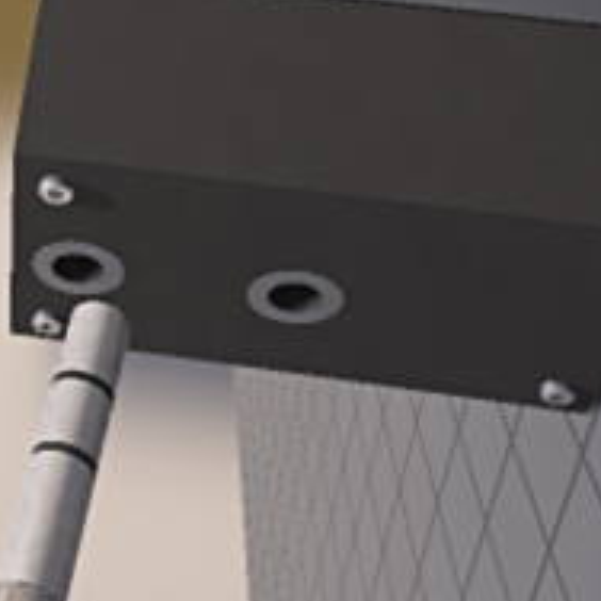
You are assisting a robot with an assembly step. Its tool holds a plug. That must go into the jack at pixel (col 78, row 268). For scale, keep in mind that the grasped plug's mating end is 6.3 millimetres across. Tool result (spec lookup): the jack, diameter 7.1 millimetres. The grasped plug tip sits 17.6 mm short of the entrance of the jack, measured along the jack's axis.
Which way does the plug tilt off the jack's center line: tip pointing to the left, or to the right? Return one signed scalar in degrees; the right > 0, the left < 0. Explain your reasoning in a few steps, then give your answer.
Tip at (103, 315)
20 mm back along its center line: (55, 497)
If it were straight, that would be at (85, 515)
The difference has a component of 31.8 px to the left
At about 10.91 px/mm, that's 31.8 / 10.91 = 2.9 mm
Its back end leans asin(2.9 / 20) = 8° that way, so its tip points to the right
Answer: 8

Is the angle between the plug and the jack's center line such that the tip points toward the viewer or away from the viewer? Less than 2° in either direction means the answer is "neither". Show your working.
If it were straight, the plug would be seen about 60° from end-on
It's seen about 55° from end-on
Its back end leans 60 - 55 = 5° toward the viewer, so its tip points away from the viewer
Answer: away

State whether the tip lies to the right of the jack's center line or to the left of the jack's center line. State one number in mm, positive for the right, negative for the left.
3.5

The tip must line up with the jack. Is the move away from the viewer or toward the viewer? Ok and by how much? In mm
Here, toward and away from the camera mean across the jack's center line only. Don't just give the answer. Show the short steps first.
Tip at (103, 315), jack at (78, 268)
Gap along the axis ≈ 17.6 mm
Pushed straight in, it lands at (115, 178)
Its miss has a component of 94.0 px toward the viewer
Scale that way ≈ 4.65 px/mm
Offset = 94.0 / 4.65 = 20.2 mm
Answer: away, 20.2 mm
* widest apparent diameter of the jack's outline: 54 px
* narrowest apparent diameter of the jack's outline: 30 px
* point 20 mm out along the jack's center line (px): (61, 421)
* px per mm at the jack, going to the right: 7.7
